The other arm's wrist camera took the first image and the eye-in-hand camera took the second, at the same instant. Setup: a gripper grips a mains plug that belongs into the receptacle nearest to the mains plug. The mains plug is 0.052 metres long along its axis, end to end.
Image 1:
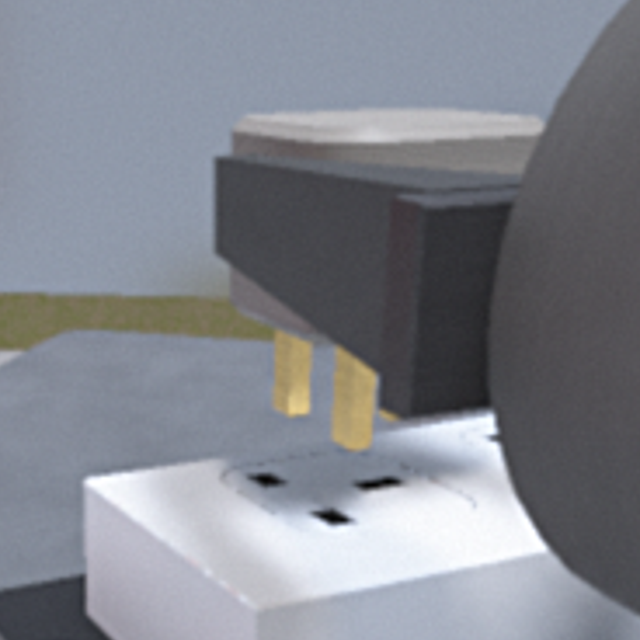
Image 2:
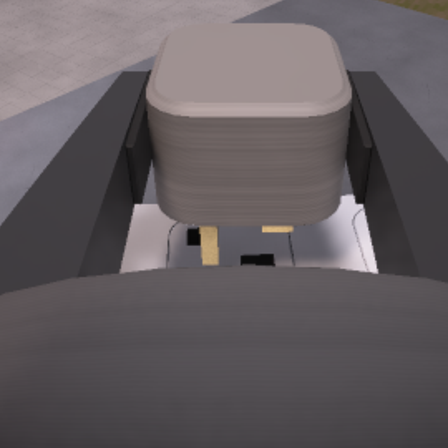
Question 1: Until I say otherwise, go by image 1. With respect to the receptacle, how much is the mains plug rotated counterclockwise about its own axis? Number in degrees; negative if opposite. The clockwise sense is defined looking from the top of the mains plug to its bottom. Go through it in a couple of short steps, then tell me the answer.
Across its bottom, its midline runs from (309, 429) to (422, 415)
Matched to the receptacle, that would run from (311, 430) to (419, 414)
So it's rolled about 4° clockwise
=> -4
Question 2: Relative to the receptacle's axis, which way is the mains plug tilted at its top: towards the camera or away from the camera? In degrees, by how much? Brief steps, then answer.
If it were straight, the mains plug would be seen about 74° from end-on
It's seen about 74° from end-on
Its top leans 74 - 74 = 0°
=> 0°
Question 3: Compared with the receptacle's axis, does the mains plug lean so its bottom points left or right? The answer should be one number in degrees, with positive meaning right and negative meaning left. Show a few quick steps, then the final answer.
Bottom at (366, 422)
50 mm back along its center line: (385, 127)
If it were straight, that would be at (385, 127)
The difference has a component of 0.0 px left
At about 6.24 px/mm, that's 0.0 / 6.24 = 0.0 mm
Its top leans asin(0.0 / 50) = 0° that way
=> 0
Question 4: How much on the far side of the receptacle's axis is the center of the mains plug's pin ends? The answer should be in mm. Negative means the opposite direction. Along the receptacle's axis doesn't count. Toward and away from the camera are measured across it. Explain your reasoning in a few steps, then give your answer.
Image 1: bottom at (366, 422), receptacle at (344, 490)
Image 2: bottom at (248, 228), receptacle at (230, 262)
Let g be the gap along the axis, d the offset away from image 1's camera, and s the offset to the right in image 1
s ≈ 3.3 mm
In image 1 it looks 12.2 mm out along the axis: 0.94 g + 0.33 d = 12.2
In image 2 it looks 5.1 mm across the axis (right is positive): 0.55 d + 0.83 s = 5.1
Solving: g = 11.5 mm, d = 4.3 mm
=> 4.3
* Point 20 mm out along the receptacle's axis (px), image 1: (350, 381)
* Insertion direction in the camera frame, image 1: [0.02, 0.92, 0.38]
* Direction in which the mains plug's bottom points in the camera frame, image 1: [0.02, 0.92, 0.38]
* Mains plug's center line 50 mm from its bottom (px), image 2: (248, 64)
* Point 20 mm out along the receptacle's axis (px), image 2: (229, 210)
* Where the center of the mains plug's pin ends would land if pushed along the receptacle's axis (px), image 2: (248, 257)
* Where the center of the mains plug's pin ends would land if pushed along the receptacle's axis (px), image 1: (362, 482)
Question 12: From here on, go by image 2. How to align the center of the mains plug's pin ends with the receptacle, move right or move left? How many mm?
Left, 5.1 mm
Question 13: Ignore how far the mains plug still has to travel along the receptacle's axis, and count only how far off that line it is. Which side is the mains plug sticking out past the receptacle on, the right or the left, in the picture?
right
